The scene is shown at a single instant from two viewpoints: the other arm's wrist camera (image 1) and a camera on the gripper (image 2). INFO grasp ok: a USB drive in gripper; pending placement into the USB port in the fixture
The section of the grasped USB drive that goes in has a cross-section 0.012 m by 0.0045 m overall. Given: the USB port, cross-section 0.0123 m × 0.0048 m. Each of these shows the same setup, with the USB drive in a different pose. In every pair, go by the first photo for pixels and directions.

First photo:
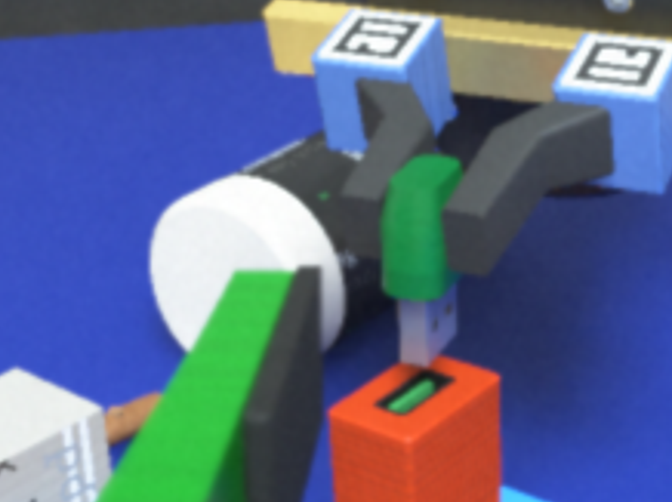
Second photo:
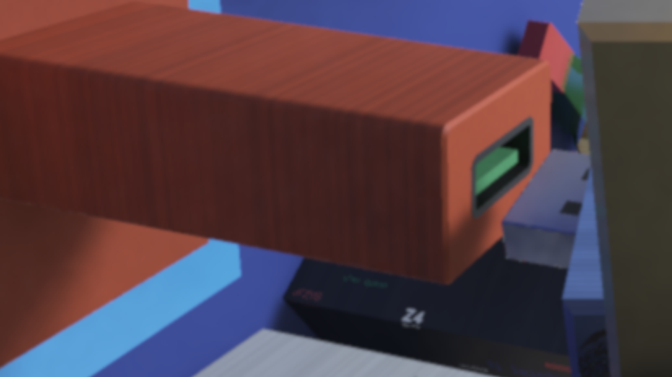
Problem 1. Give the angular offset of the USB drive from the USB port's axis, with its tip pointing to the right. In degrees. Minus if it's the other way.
-1
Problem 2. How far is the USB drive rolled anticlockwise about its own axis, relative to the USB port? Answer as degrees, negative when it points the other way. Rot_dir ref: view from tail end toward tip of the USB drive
14
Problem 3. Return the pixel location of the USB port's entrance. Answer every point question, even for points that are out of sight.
[415, 391]
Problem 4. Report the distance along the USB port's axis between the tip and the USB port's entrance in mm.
5.1 mm

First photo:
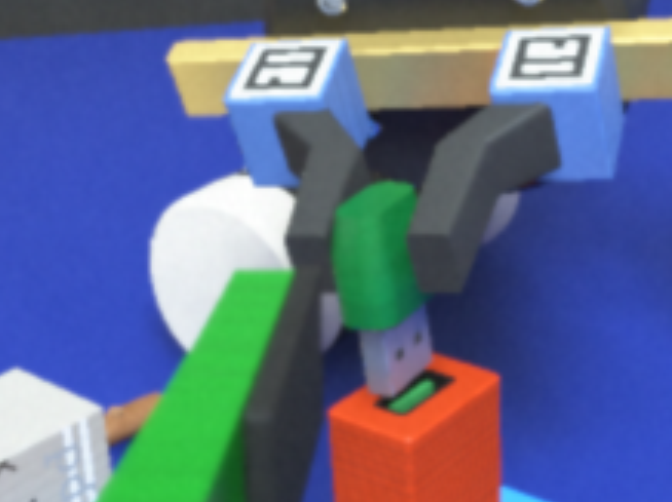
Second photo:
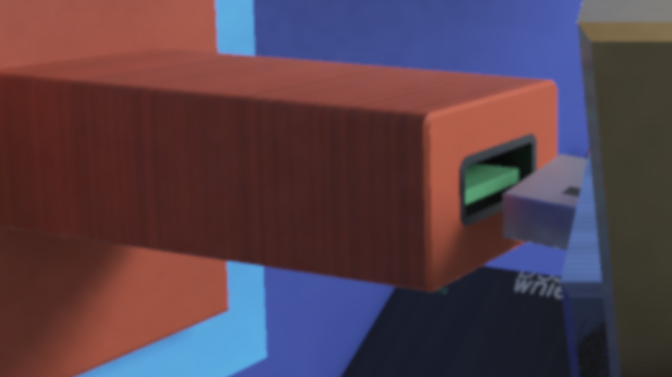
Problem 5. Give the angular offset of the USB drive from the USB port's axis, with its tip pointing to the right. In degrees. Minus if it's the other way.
5
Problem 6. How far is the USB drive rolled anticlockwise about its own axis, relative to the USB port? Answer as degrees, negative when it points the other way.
6
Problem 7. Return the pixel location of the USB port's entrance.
[415, 391]
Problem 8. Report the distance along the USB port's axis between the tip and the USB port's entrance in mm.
2.7 mm

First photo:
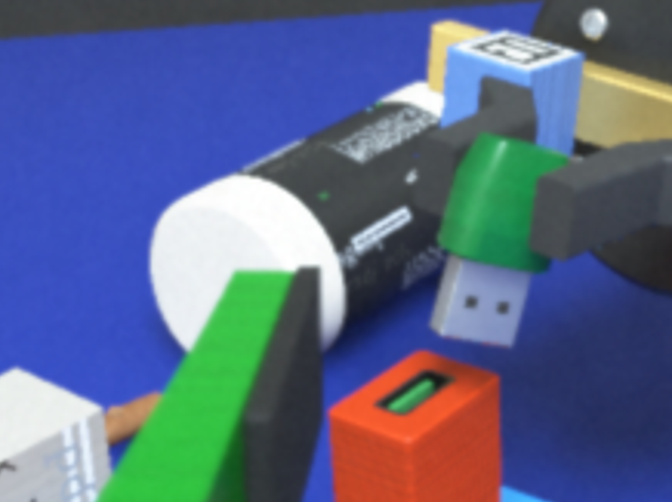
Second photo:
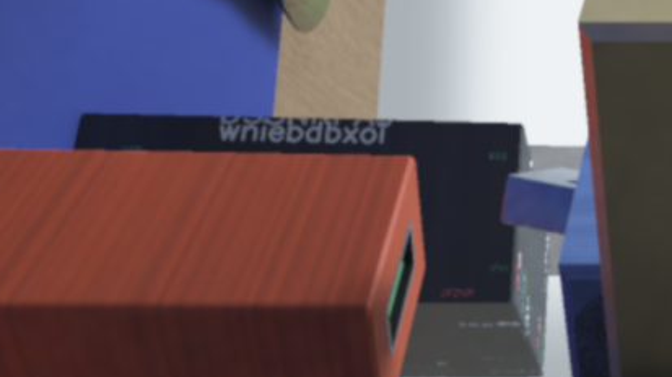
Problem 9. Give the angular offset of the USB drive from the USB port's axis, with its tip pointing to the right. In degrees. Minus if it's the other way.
-17
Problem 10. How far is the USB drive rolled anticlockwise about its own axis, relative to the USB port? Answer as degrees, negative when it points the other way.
-31
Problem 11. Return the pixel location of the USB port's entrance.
[415, 391]
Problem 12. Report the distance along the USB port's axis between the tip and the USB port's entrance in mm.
13.0 mm

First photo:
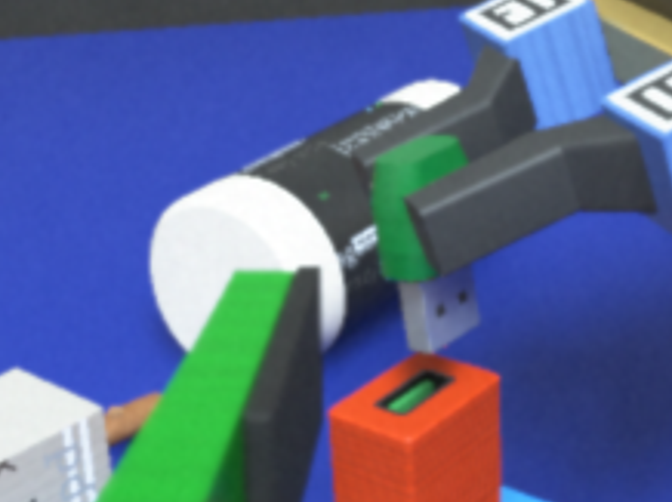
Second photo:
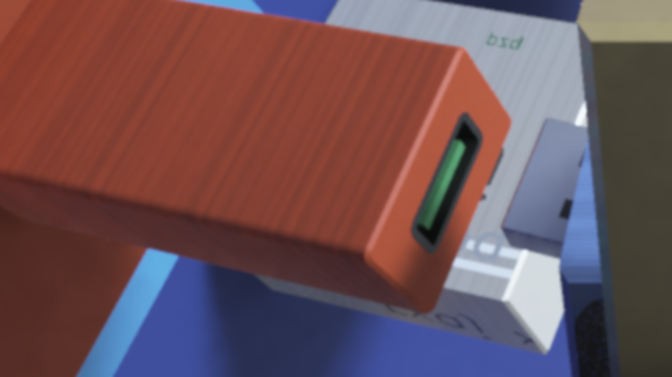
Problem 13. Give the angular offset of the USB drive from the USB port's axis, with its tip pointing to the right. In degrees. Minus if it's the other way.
6
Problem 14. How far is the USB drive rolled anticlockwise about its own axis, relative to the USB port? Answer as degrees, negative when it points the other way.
-2
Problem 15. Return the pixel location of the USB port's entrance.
[415, 391]
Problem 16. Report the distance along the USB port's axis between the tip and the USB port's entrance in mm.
11.0 mm

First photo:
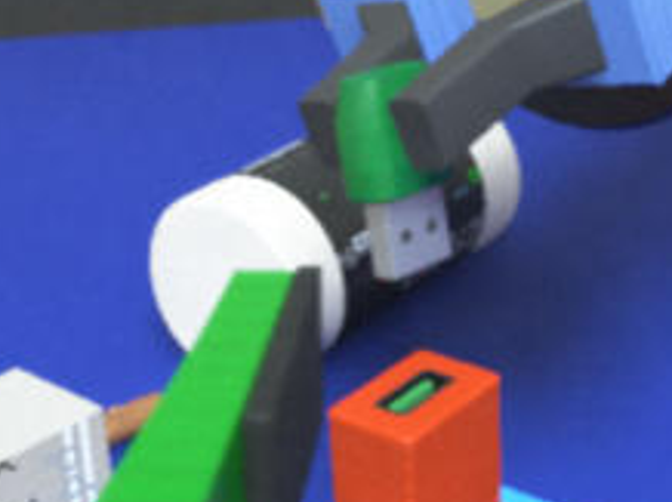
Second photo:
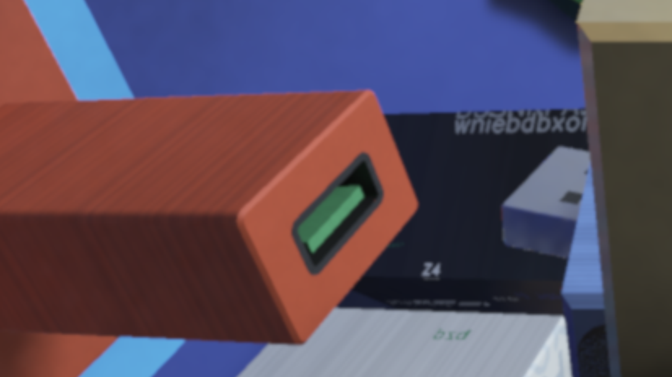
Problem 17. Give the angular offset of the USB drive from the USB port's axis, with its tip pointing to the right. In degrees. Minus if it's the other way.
7
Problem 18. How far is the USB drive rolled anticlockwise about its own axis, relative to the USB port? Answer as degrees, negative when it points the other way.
-6
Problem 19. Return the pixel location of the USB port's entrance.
[415, 391]
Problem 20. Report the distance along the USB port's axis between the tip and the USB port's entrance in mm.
22.1 mm

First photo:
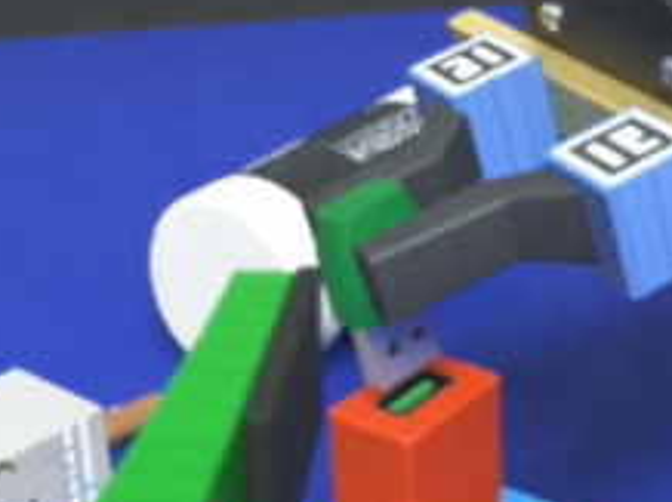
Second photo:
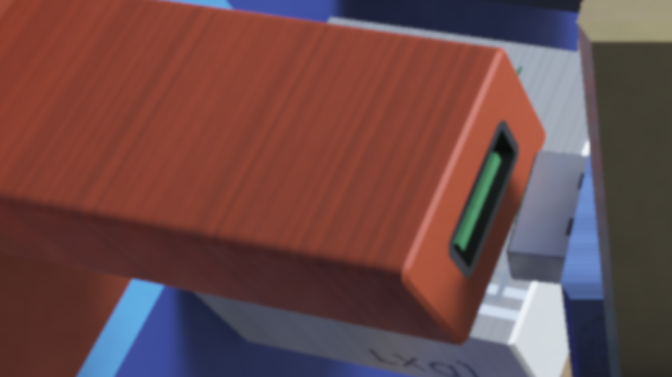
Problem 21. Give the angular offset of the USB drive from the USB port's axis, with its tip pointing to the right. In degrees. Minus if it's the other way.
11
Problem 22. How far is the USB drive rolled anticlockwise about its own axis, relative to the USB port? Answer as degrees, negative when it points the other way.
-12
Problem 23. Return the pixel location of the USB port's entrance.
[415, 391]
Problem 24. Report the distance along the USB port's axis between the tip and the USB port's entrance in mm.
3.3 mm
